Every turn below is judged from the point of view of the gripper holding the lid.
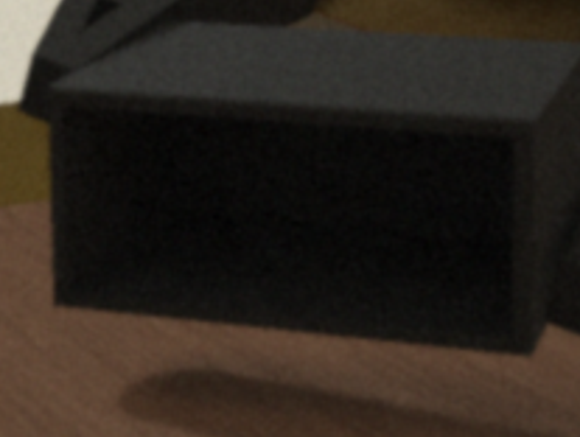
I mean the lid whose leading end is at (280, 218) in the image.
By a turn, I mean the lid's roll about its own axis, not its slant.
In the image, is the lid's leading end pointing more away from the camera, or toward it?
Toward
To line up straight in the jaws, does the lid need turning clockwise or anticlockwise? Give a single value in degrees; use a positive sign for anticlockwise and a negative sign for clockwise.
+17
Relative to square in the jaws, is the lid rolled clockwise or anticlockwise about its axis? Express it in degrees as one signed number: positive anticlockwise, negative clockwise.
-17
